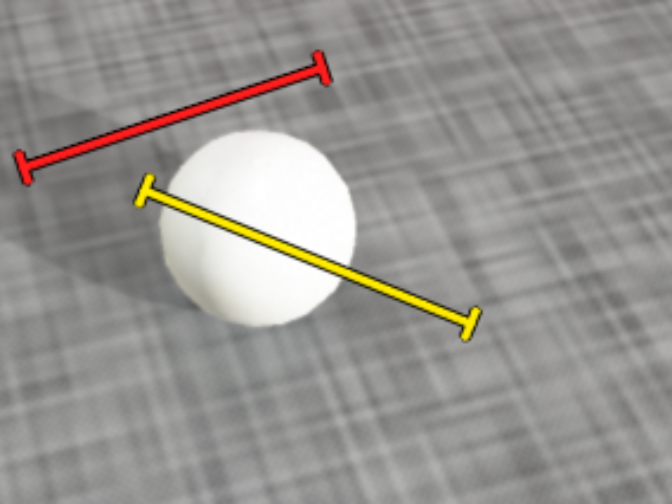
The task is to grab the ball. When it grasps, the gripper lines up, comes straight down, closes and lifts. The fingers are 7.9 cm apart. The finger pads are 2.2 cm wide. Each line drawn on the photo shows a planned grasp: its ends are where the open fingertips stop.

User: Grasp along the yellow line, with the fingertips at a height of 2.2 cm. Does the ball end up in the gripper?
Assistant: Yes.
